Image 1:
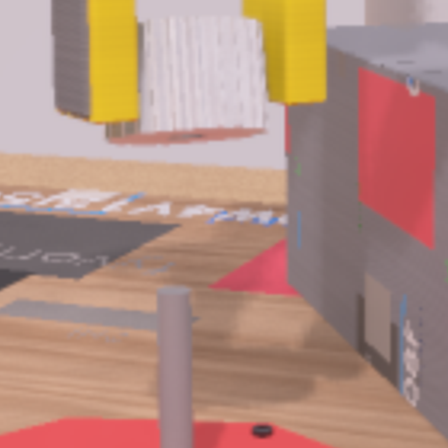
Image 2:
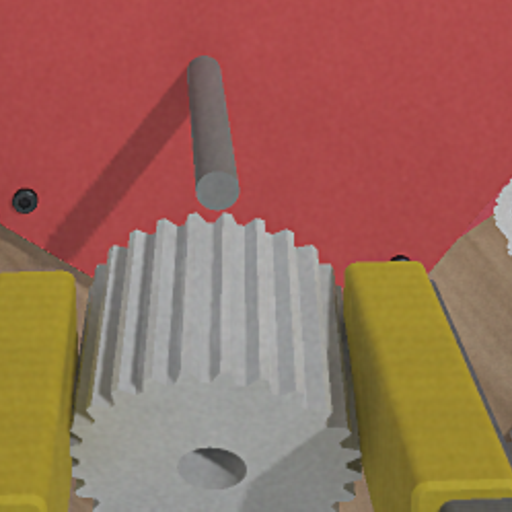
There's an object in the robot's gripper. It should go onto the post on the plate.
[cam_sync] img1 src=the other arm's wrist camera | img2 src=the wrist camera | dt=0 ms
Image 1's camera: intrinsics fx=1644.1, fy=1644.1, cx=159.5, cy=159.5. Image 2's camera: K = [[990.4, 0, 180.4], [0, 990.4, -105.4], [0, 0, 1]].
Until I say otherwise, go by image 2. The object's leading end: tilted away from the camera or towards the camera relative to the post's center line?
Towards

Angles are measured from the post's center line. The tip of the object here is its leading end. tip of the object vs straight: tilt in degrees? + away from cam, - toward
-14.0°

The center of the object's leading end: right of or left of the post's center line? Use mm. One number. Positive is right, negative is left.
-1.9

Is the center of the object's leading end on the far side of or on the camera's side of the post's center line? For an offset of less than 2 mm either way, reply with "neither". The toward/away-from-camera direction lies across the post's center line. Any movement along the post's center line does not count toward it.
Camera's side

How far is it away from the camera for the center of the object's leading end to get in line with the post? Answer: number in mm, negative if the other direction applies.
+2.7

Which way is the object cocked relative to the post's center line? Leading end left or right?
Right

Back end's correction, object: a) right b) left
a

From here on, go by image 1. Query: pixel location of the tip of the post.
(173, 290)

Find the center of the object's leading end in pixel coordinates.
(187, 136)

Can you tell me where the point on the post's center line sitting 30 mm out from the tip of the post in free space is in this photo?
(171, 138)

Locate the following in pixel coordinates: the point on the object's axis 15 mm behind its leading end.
(181, 59)

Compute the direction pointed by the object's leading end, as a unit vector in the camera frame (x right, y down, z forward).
[0.07, 0.99, -0.08]

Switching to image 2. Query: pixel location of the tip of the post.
(217, 191)

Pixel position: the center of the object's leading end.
(215, 304)

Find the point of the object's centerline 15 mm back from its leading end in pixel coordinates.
(213, 418)

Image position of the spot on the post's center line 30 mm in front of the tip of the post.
(232, 318)

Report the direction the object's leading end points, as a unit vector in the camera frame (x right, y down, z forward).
[0.05, -0.48, 0.88]

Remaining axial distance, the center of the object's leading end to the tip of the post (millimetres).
30.6 mm

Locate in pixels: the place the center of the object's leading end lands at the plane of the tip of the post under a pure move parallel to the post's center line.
(203, 176)

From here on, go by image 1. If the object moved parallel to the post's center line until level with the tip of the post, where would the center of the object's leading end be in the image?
(189, 291)

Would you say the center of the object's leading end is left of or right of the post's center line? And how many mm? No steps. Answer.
3.1 mm right

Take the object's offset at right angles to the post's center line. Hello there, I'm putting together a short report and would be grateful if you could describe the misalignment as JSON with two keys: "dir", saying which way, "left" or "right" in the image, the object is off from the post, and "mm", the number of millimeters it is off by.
{"dir": "right", "mm": 3.1}
